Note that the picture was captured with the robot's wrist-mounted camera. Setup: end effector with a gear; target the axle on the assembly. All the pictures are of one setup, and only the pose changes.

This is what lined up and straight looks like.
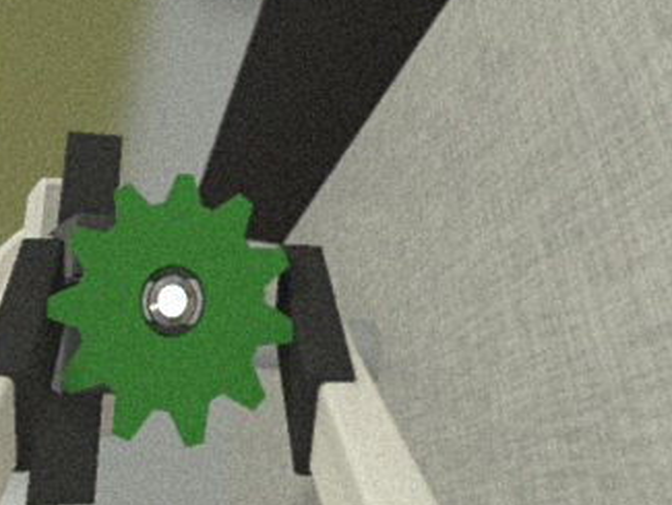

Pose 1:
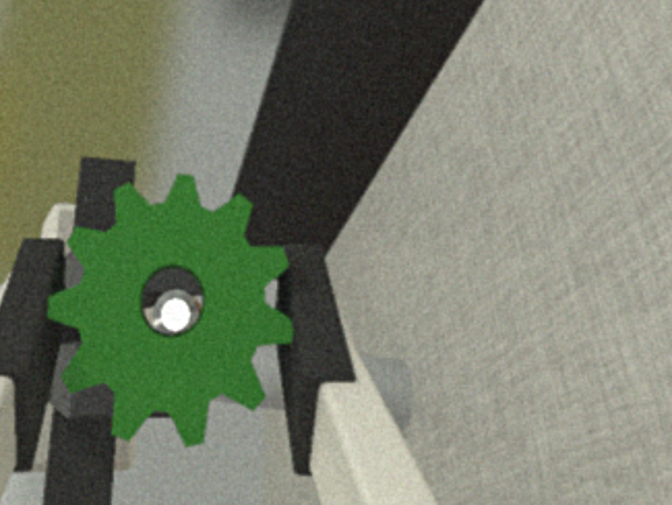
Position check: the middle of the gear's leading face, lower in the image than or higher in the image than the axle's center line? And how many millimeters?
1.4 mm higher
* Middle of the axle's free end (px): [175, 314]
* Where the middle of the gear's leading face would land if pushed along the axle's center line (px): [175, 306]

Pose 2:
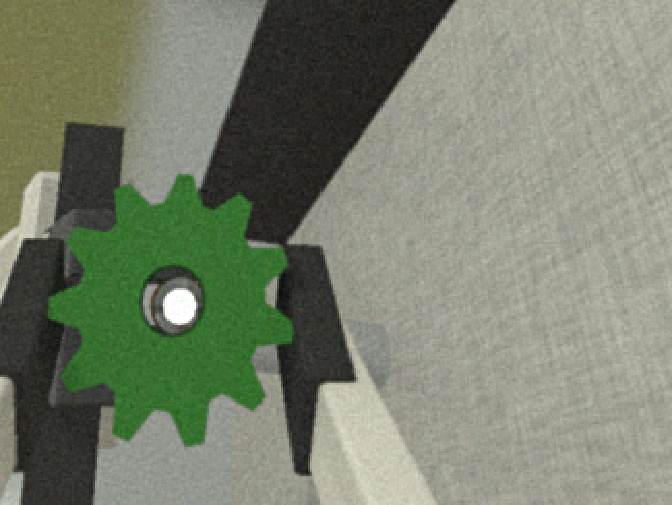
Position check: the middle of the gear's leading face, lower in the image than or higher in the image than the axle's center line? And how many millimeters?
0.9 mm higher
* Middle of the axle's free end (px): [180, 306]
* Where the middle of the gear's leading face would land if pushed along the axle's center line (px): [172, 300]

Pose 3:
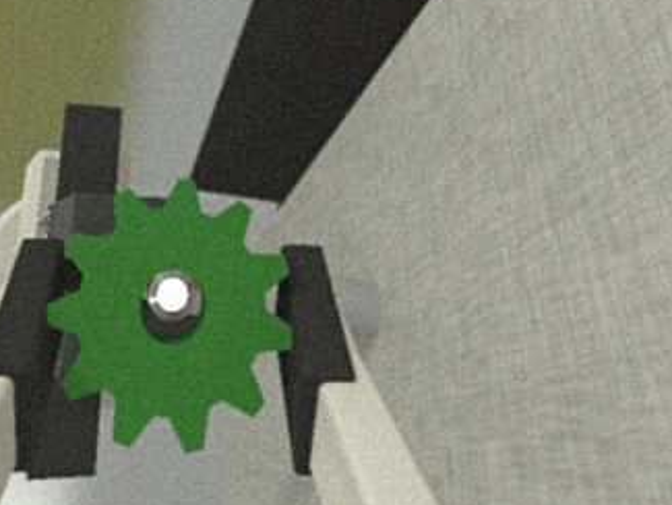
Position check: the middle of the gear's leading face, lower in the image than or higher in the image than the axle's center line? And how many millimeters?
0.4 mm lower
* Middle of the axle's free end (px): [172, 294]
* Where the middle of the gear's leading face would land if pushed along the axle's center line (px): [171, 297]

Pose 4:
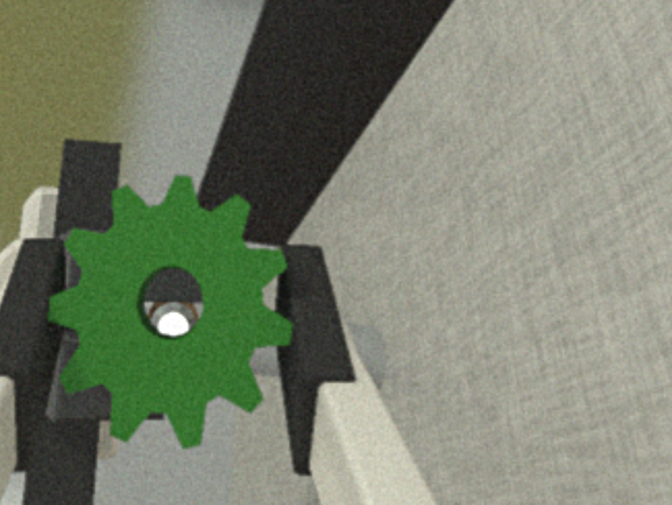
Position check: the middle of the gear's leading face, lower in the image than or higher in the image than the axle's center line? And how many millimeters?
5.2 mm higher
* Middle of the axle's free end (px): [173, 329]
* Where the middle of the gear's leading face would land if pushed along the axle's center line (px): [174, 300]

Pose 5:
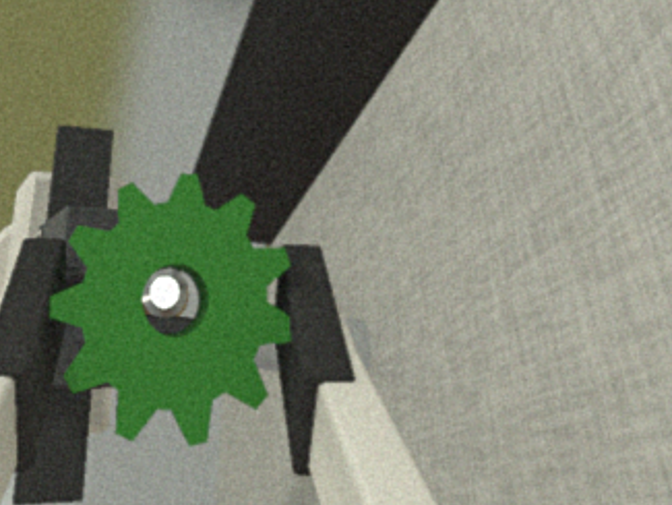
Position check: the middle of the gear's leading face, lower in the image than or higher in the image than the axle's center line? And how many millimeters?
1.7 mm lower
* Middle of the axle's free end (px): [164, 291]
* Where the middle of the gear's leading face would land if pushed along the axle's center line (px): [167, 300]

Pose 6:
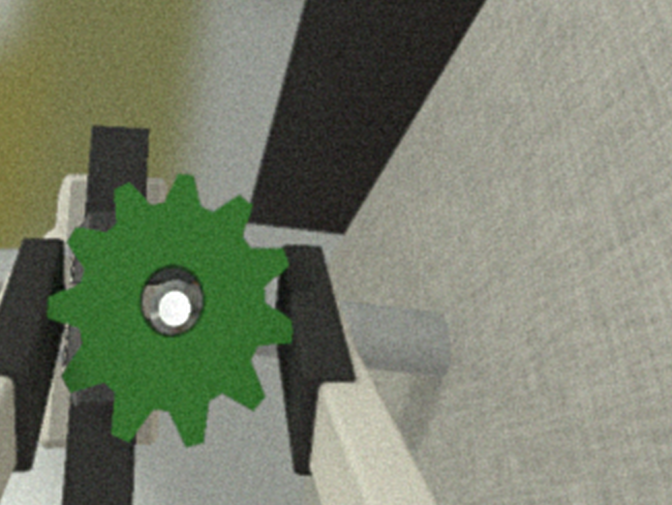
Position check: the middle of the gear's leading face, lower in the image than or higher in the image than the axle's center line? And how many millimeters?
1.4 mm higher
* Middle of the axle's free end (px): [174, 308]
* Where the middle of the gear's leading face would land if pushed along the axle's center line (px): [174, 300]

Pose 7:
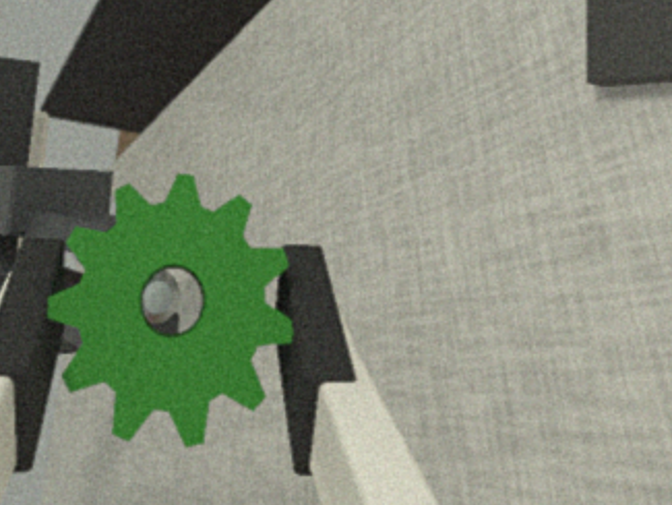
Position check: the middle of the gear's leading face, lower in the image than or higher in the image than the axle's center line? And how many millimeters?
0.3 mm higher
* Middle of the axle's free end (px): [157, 297]
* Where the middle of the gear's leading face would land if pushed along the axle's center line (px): [165, 295]
